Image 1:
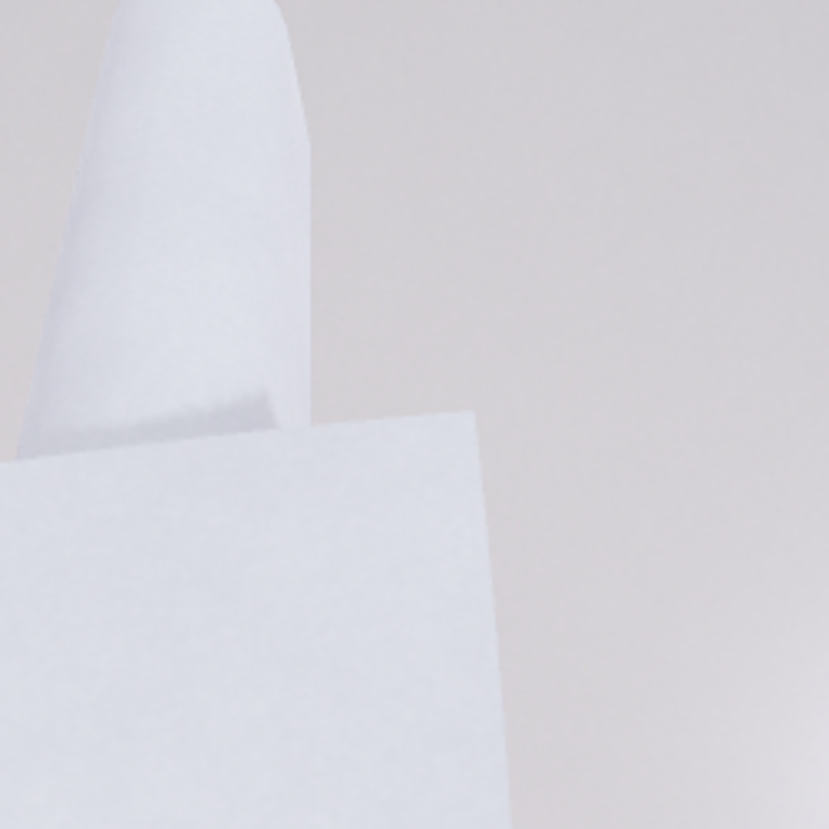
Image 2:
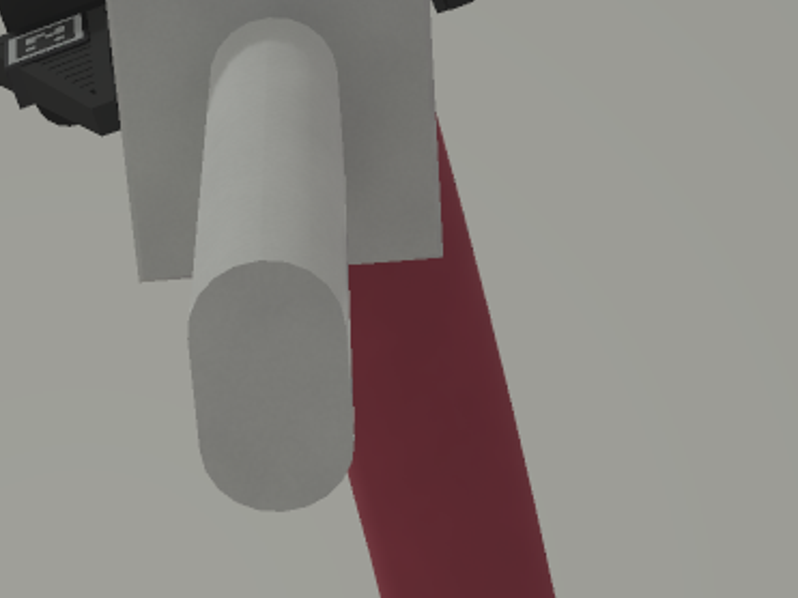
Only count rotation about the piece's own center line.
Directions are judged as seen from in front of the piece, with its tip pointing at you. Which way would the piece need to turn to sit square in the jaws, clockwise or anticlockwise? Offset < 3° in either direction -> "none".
Anticlockwise

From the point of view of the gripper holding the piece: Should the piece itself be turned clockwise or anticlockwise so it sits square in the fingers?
Clockwise

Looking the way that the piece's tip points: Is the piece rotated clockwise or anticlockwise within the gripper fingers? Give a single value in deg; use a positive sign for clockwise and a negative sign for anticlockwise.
-13.5

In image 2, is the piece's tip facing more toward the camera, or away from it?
Toward
